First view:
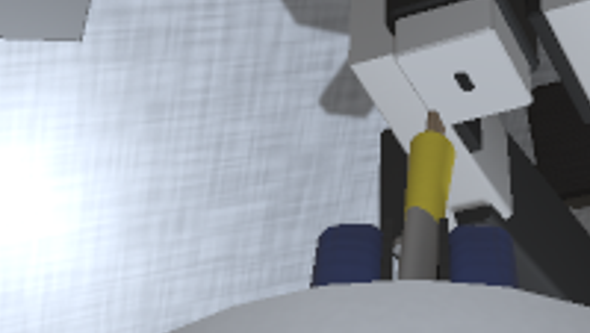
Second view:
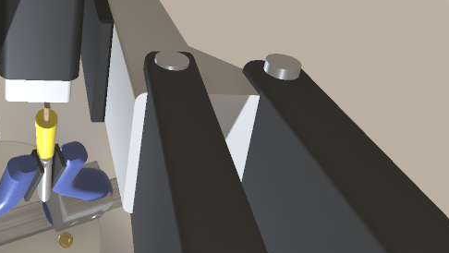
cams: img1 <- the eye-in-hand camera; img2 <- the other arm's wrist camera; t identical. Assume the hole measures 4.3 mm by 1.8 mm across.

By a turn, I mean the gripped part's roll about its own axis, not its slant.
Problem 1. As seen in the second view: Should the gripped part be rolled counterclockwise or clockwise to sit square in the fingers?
Counterclockwise

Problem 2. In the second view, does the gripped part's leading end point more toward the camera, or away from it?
Toward
